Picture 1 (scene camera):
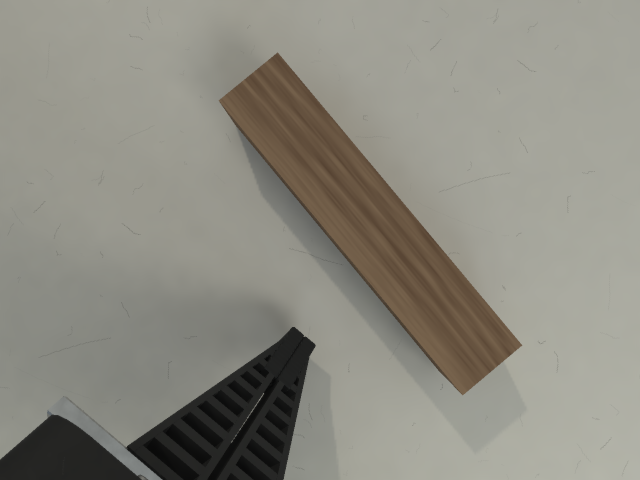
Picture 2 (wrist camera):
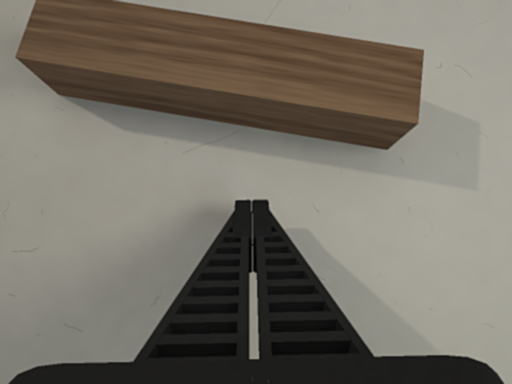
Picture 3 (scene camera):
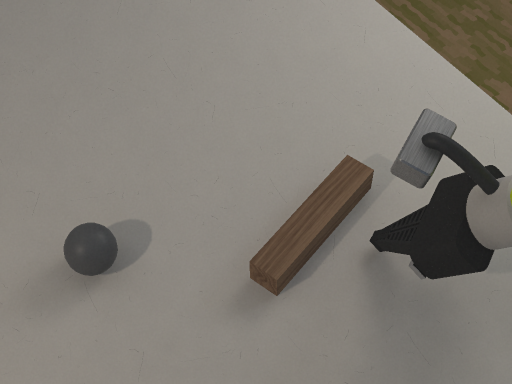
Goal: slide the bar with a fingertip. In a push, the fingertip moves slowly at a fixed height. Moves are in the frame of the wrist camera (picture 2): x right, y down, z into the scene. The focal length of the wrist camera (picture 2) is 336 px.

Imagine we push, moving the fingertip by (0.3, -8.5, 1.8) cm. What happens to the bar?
It slides, and turns counterclockwise by about 30° (seen from above).
